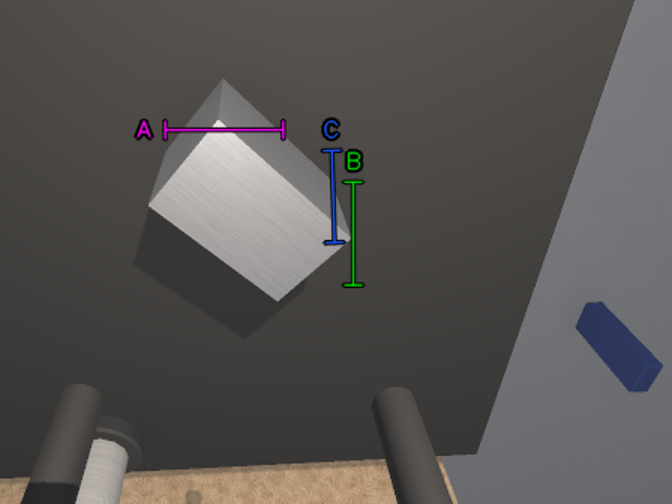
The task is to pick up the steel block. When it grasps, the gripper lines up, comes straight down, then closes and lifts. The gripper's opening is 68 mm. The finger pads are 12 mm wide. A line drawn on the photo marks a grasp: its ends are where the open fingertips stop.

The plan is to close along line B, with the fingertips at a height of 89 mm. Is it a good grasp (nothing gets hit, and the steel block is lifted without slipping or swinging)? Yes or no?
No
